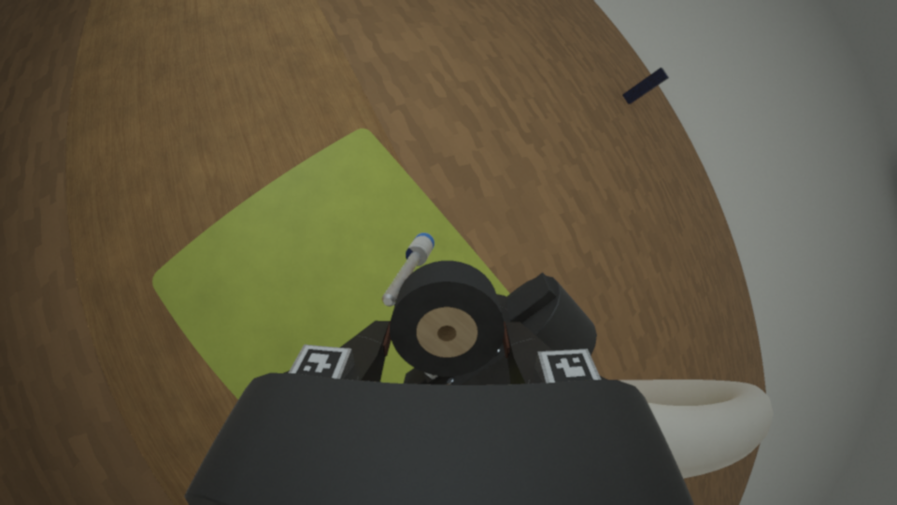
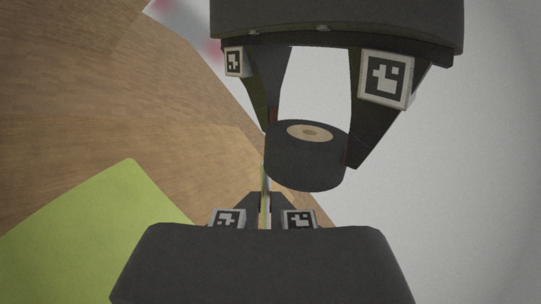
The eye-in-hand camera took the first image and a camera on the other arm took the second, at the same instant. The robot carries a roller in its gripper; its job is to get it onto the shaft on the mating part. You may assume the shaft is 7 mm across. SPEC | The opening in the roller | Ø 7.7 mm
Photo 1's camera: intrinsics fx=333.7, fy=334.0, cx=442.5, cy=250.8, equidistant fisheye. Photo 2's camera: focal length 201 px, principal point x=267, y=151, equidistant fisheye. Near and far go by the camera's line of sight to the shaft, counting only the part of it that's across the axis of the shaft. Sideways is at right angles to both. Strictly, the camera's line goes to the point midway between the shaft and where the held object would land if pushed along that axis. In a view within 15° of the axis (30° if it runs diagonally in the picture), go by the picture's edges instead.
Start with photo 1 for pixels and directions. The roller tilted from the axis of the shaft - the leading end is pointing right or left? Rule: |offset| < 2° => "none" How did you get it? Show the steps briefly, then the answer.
Leading end at x=447, y=306
20 mm back along its center line: x=446, y=331
If it were straight, that would be at x=441, y=330
The difference has a component of 5.8 px right
At about 2.46 px/mm, that's 5.8 / 2.46 = 2.4 mm
Its tail end leans asin(2.4 / 20) = 7° that way, so its leading end points left
=> left
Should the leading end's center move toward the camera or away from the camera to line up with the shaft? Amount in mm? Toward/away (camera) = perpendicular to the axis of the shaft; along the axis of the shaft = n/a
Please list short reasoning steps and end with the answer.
Photo 1: leading end at x=447, y=306, shaft at x=387, y=301
Photo 2: leading end at x=303, y=168, shaft at x=265, y=160
Let g be the gap along the axis, d the offset away from photo 1's camera, and s the offset to the right in photo 1
s ≈ 26.5 mm
In photo 1 it looks -12.2 mm out along the axis: 0.54 g + 0.83 d - 0.13 s = -12.2
In photo 2 it looks -4.5 mm out along the axis: 0.92 g - 0.14 d - 0.37 s = -4.5
Solving: g = 3.8 mm, d = -13.0 mm
=> away, 13.0 mm
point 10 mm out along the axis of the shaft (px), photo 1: x=381, y=311
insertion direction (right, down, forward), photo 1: [0.14, -0.32, 0.94]
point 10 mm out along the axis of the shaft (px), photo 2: x=265, y=146
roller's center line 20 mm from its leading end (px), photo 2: x=309, y=135
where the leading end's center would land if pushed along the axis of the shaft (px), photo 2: x=303, y=174
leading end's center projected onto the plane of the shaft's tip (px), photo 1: x=448, y=302
